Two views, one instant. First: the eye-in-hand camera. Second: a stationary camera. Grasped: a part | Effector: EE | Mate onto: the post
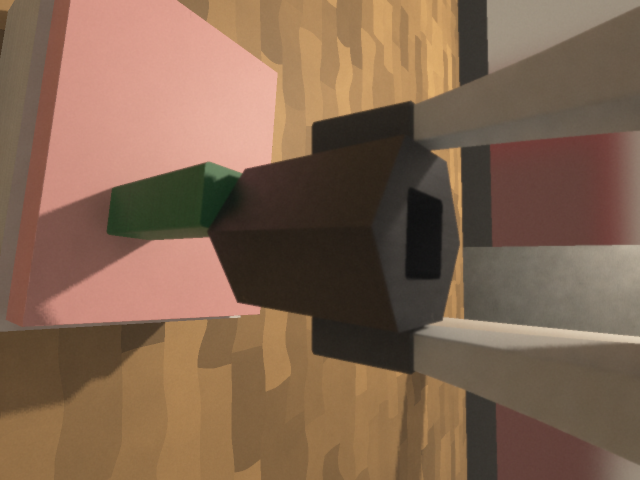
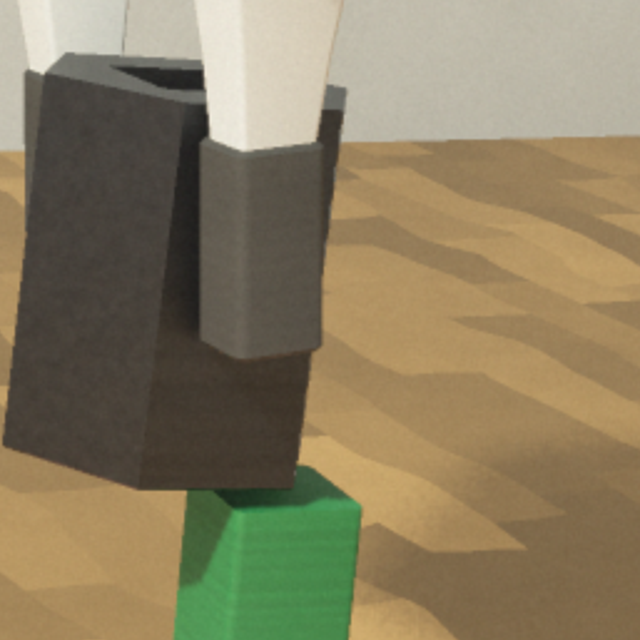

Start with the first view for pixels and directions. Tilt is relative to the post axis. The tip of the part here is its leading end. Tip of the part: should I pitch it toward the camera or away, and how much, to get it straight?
Toward, 3°
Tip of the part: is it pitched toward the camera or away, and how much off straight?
Away, 3°
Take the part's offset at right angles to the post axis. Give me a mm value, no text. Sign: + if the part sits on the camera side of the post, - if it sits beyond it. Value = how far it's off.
-7.9
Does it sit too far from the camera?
Yes.
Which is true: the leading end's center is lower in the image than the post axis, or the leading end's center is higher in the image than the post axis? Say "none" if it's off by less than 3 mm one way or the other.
lower
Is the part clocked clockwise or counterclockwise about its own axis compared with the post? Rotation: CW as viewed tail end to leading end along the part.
counterclockwise
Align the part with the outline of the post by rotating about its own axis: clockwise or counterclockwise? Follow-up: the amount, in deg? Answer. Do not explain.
clockwise, 3°
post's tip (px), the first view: (230, 200)
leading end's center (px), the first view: (269, 238)
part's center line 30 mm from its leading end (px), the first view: (394, 236)
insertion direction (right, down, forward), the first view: [-0.79, 0.02, 0.61]
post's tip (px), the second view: (274, 488)
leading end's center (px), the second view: (153, 448)
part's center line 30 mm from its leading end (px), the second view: (192, 135)
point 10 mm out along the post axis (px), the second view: (284, 385)
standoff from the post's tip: 2.0 mm
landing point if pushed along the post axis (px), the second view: (151, 468)
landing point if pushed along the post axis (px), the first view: (262, 238)
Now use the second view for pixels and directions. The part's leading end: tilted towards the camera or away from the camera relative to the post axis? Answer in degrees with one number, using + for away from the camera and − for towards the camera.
-3
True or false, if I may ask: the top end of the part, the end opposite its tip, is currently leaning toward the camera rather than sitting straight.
False
